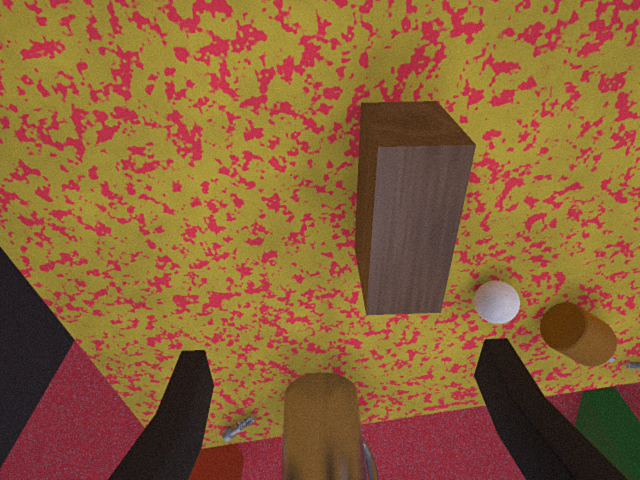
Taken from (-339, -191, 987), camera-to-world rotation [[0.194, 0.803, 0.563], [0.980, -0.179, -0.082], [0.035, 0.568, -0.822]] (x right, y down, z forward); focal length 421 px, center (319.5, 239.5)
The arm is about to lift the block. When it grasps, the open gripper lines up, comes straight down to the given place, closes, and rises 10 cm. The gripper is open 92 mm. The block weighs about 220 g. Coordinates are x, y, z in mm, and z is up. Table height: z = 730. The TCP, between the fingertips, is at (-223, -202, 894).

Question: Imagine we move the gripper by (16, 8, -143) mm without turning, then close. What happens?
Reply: A finger hits the block on the way in.

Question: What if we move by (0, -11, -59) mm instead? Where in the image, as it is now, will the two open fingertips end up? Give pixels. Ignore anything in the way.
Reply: (210, 266) and (410, 259)

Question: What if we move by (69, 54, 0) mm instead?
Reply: (388, 452) and (604, 443)

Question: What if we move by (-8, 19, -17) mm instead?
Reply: (260, 307) and (515, 297)

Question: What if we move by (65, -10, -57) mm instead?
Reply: (252, 361) and (421, 354)
